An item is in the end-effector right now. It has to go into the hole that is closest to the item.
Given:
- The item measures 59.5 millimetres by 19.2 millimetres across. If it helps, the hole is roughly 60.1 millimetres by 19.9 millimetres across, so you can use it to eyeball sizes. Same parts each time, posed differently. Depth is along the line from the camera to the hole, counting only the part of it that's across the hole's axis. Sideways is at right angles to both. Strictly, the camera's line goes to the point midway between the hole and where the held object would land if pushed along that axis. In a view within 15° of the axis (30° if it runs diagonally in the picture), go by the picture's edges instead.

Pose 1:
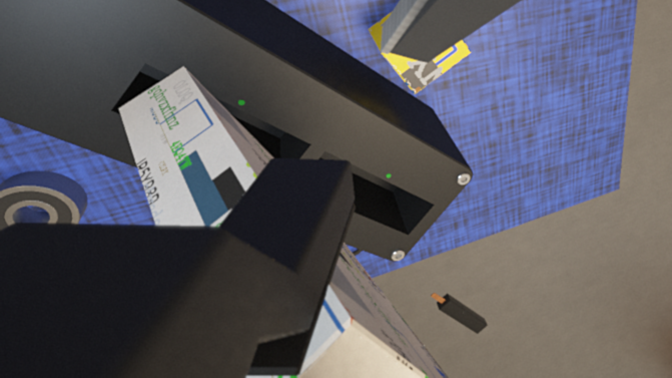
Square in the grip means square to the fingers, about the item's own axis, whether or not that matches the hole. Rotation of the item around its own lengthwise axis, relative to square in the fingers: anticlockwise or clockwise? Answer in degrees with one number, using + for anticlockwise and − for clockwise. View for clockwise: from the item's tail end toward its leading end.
25

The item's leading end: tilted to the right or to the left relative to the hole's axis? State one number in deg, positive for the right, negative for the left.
-18

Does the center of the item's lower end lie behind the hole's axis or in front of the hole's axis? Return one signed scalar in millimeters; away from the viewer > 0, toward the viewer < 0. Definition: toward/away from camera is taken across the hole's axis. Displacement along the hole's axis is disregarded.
-2

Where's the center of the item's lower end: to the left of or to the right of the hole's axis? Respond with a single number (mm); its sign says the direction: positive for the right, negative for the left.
2

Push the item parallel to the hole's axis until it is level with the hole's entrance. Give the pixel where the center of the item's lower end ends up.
[226, 124]

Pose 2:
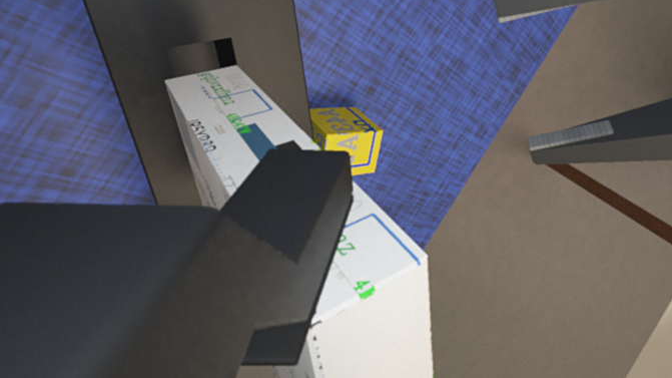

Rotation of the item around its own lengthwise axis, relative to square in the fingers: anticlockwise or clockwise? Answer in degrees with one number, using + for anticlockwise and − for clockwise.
0

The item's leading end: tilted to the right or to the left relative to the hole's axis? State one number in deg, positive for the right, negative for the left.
0

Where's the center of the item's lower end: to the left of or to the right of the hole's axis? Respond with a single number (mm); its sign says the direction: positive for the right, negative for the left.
-5

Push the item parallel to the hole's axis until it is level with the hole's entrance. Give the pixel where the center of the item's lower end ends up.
[203, 121]

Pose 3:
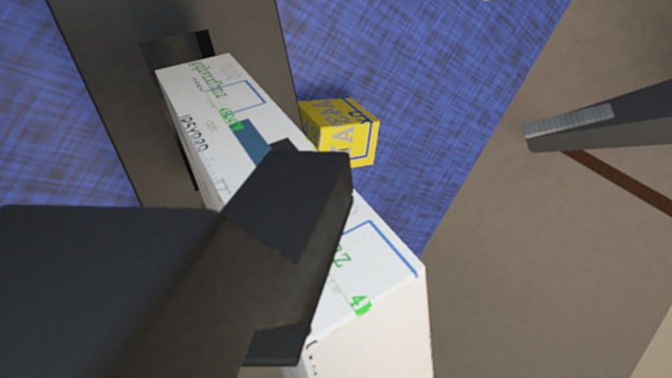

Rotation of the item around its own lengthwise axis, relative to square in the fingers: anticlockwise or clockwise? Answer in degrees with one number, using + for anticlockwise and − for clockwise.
3

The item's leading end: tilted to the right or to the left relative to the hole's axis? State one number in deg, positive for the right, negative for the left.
0

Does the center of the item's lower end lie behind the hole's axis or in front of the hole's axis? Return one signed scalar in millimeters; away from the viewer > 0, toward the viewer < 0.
0

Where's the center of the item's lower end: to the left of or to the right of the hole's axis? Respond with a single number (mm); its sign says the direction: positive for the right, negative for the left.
0

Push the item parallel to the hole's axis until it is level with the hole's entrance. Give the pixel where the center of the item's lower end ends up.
[201, 114]

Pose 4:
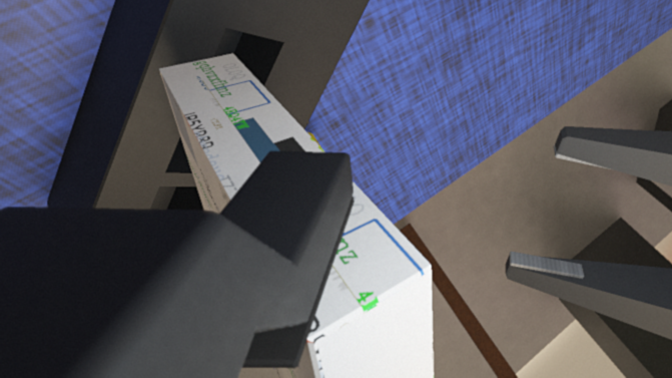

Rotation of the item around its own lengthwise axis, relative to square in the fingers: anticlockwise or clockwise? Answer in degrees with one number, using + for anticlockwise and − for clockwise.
1

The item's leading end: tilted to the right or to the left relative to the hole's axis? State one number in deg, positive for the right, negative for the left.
-4

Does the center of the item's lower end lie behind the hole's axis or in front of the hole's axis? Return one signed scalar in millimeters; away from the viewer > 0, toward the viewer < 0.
-2

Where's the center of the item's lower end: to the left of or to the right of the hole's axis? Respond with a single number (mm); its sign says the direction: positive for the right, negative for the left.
-6

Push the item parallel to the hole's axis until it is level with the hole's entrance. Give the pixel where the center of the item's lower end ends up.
[206, 110]

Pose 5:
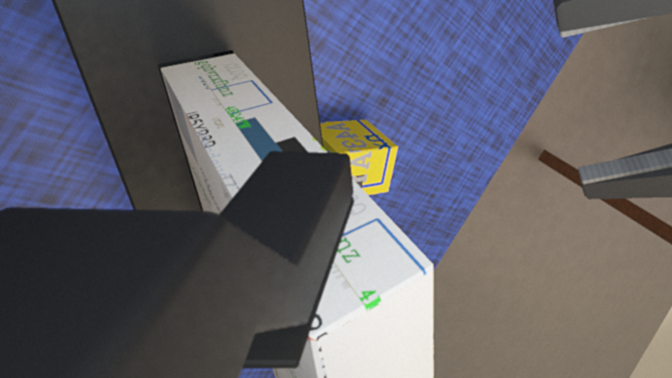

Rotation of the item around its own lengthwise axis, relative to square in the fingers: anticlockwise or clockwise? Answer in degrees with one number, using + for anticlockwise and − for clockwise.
0

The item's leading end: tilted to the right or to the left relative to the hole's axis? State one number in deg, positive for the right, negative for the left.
0

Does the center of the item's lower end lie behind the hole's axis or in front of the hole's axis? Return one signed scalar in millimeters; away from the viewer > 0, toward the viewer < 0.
0

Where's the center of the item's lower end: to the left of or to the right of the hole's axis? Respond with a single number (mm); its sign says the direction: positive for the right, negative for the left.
0

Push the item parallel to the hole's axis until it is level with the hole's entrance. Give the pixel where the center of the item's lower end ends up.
[218, 142]

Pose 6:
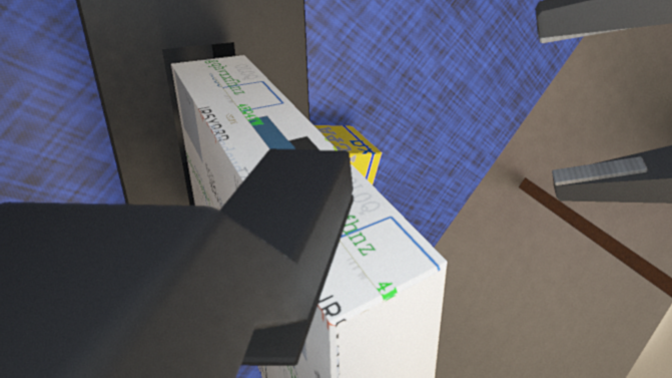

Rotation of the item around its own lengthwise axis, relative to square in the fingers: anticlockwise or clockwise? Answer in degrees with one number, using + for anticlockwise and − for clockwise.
-5

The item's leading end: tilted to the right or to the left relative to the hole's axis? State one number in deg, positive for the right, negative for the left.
0

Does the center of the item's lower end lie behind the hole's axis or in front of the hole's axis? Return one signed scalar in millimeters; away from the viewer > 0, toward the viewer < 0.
0

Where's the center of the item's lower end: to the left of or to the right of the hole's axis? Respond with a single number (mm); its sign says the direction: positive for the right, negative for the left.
0

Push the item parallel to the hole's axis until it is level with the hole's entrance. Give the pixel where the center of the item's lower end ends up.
[211, 130]

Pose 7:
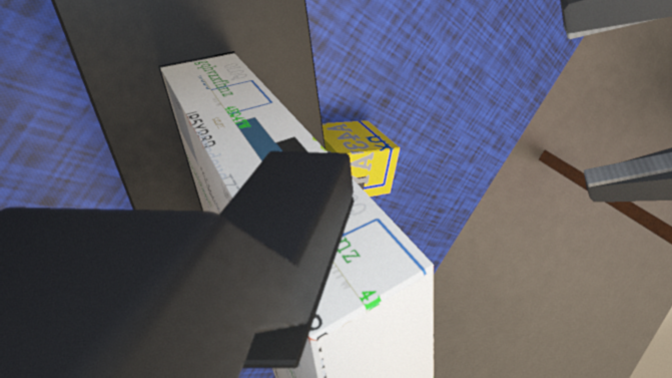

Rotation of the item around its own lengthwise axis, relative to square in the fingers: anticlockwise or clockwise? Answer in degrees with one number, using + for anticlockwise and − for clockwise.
0

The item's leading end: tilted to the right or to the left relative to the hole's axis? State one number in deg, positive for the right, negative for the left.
0

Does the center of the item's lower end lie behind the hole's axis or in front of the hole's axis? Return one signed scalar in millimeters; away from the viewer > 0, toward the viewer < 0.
0

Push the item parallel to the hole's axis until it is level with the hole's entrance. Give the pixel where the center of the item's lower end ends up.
[220, 144]

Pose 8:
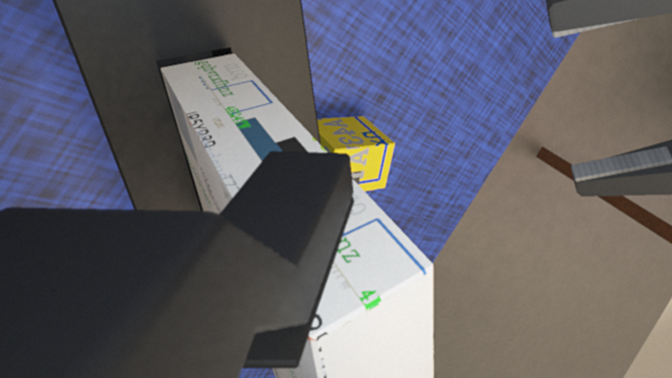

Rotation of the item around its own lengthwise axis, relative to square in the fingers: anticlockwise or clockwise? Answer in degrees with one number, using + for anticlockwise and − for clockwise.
0

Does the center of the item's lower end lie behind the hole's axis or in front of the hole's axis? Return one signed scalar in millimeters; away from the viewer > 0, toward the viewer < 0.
0

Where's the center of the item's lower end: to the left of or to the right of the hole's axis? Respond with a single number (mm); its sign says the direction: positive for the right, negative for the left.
0

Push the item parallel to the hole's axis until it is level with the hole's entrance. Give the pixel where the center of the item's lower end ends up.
[216, 138]
